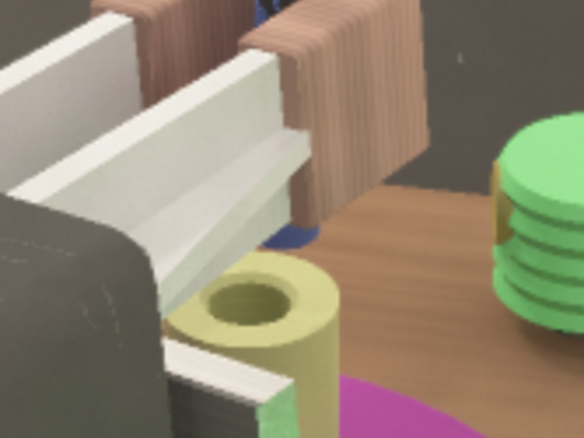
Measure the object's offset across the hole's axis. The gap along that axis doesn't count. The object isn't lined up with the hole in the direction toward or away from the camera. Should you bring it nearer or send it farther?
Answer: Farther
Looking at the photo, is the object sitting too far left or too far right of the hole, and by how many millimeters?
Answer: Too far right, 3.8 mm
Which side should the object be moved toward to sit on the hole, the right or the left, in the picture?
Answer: left
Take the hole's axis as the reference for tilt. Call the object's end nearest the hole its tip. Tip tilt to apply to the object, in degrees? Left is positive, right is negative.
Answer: -5°
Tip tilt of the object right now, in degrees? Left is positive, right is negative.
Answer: +5°
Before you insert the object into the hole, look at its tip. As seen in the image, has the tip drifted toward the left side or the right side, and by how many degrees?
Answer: The left side, 5 degrees
